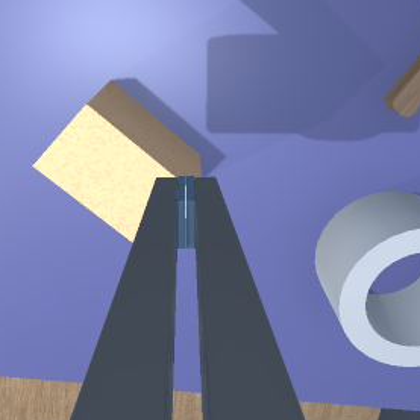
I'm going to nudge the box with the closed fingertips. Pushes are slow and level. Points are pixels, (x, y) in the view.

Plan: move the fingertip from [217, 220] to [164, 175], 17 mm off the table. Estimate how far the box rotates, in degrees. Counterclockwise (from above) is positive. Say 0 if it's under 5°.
0
